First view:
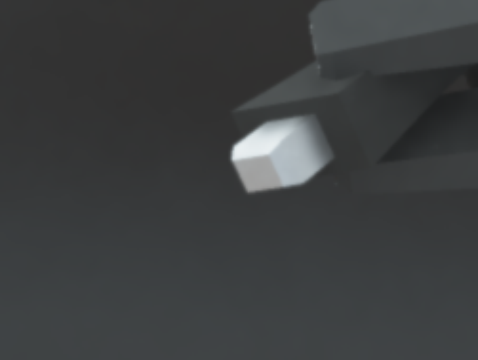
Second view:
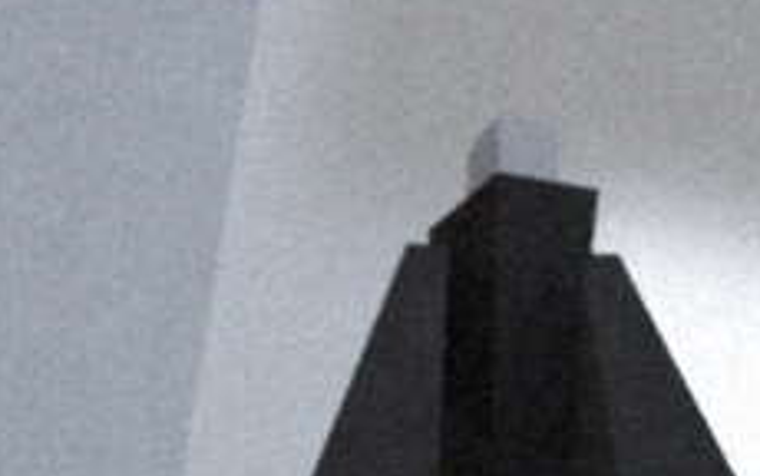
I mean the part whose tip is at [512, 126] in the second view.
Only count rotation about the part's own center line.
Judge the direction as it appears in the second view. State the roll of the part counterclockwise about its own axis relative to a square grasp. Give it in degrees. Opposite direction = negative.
-19.6
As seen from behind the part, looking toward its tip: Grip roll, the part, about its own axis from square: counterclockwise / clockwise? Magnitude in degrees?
19.6 deg clockwise
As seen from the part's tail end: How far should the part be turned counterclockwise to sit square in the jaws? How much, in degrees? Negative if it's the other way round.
19.6
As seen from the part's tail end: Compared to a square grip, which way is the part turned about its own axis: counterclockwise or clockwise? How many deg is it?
19.6 deg clockwise
